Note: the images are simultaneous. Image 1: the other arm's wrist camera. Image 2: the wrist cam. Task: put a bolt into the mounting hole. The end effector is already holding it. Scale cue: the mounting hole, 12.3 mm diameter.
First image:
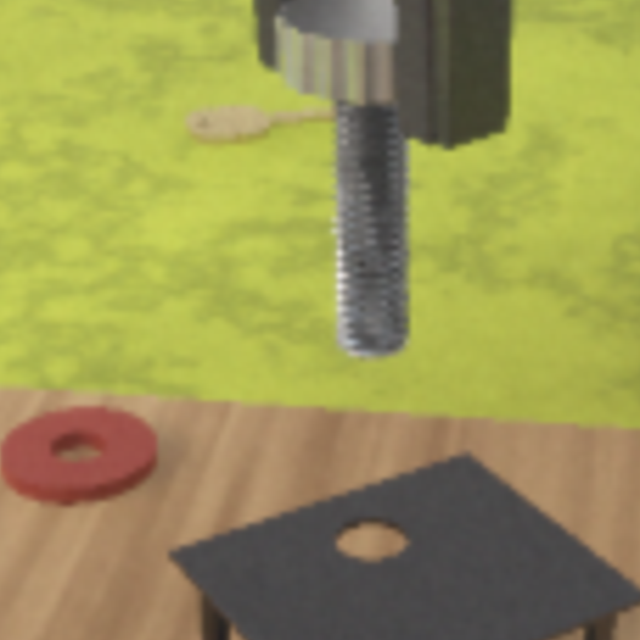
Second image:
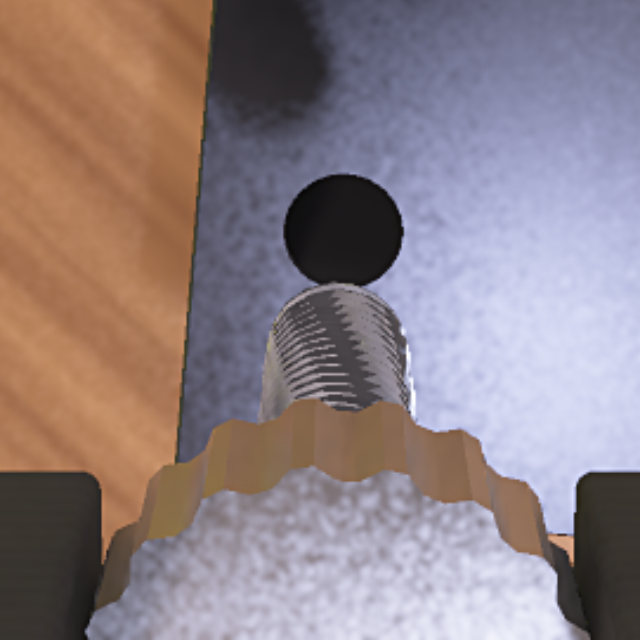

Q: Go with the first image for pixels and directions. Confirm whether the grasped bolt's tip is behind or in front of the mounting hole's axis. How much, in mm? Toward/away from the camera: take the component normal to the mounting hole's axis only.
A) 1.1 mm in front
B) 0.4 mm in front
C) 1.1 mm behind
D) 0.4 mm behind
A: C
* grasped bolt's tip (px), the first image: x=373, y=342
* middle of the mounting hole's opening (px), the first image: x=371, y=538
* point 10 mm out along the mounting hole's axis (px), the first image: x=370, y=487
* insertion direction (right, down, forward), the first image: [0.01, 0.93, 0.37]
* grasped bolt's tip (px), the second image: x=337, y=348
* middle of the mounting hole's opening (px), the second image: x=343, y=232
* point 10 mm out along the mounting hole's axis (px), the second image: x=343, y=262
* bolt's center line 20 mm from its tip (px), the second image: x=337, y=444
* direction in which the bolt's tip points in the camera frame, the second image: [0.00, -0.15, 0.99]
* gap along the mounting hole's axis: 36.9 mm
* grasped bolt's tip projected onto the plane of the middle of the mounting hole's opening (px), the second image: x=337, y=221
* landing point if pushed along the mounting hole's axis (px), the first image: x=374, y=534
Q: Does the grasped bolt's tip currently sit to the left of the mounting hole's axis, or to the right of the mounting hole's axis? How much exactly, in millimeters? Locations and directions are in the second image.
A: left, 0.6 mm
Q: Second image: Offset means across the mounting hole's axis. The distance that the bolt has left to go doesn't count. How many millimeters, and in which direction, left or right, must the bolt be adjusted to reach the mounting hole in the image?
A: 0.6 mm, right
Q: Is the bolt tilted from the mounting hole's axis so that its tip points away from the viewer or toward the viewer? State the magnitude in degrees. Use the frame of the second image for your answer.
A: 0°
